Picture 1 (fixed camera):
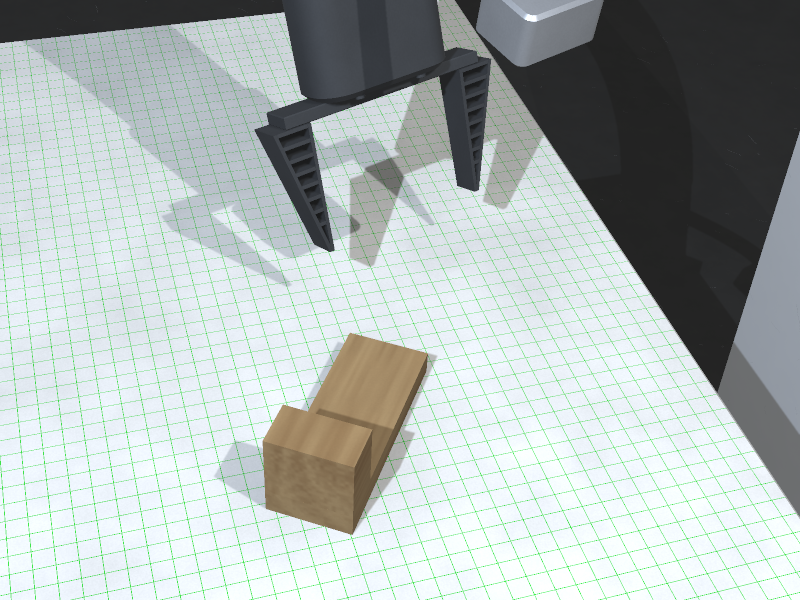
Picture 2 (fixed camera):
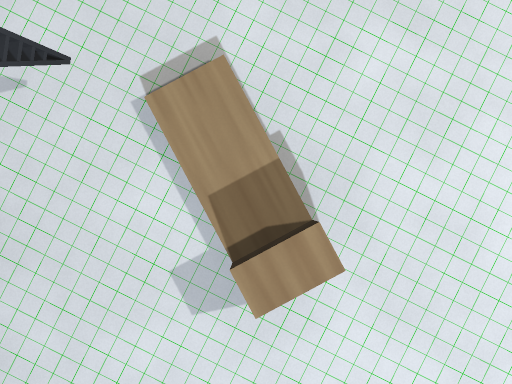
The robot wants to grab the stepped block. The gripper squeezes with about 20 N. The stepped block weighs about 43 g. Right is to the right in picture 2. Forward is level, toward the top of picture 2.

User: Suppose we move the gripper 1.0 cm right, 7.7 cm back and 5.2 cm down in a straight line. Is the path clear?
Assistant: No.
